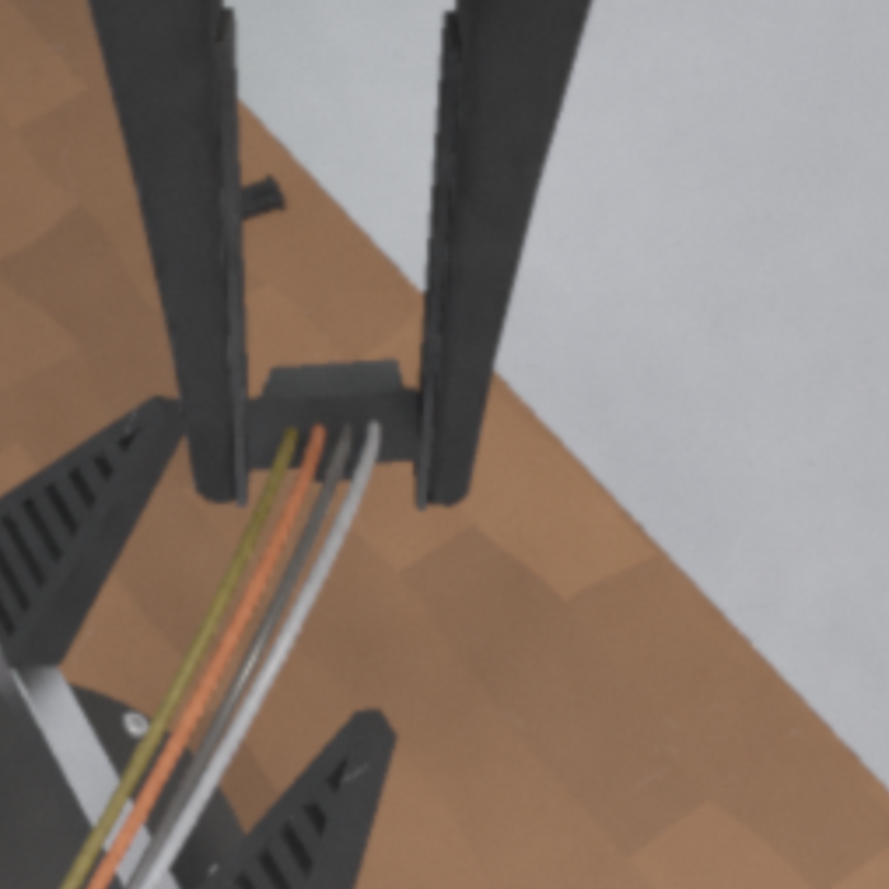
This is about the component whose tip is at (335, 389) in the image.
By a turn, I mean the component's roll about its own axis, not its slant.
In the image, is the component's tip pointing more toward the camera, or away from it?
Away
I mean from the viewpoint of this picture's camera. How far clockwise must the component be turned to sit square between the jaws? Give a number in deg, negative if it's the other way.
5
